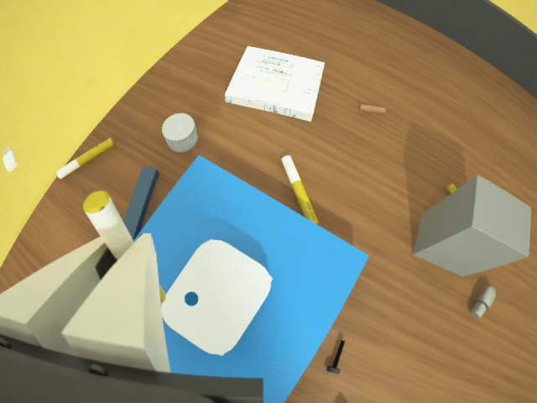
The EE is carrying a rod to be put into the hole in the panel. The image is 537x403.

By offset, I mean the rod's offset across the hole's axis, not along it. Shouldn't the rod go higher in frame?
Yes

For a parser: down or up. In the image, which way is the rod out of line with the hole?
down

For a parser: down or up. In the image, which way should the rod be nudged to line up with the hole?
up

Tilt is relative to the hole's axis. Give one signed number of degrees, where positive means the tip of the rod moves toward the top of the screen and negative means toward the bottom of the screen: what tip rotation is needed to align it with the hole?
21

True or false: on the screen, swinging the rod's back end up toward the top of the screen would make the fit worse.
True

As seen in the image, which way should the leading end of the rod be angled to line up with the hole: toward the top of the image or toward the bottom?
top

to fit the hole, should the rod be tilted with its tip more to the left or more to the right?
left

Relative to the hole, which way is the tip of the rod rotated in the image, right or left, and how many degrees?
Right, 2 degrees

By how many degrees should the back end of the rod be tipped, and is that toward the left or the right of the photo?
2°, toward the right.

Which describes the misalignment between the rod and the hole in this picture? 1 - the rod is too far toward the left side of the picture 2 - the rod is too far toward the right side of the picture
1

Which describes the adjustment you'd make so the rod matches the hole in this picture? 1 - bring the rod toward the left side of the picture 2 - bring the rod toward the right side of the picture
2

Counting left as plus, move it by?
-6.8 mm
